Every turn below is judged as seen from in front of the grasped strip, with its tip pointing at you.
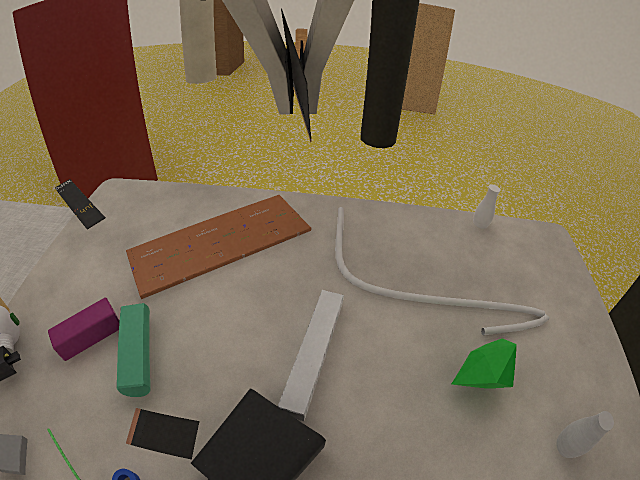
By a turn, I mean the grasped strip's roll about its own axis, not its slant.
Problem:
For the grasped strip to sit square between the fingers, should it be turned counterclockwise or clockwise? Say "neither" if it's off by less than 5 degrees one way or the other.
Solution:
Counterclockwise

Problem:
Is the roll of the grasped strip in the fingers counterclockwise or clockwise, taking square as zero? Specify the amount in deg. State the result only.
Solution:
16 degrees clockwise
